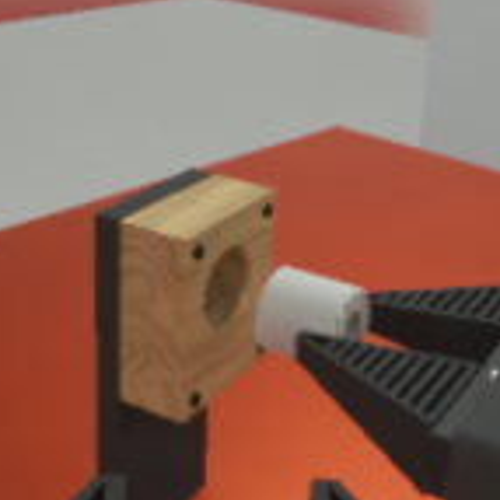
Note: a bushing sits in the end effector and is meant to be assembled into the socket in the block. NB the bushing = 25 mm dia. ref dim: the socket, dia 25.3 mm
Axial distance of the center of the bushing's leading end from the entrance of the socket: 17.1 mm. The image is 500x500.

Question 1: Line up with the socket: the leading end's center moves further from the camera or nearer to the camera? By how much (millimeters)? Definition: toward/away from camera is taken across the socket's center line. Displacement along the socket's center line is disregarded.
Hard to tell from this view: probably between 3 mm nearer and 7 mm further. I'd look again from closer, or from another side.
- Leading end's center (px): [276, 308]
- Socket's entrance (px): [228, 289]
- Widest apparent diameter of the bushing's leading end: 84 px
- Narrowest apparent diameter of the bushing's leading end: 35 px
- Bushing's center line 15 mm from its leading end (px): [321, 322]
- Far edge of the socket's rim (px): [246, 294]
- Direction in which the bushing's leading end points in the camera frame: [-0.84, -0.18, 0.51]
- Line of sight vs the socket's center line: 62.1 deg
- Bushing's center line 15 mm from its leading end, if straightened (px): [321, 322]
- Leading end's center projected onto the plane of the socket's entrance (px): [228, 293]
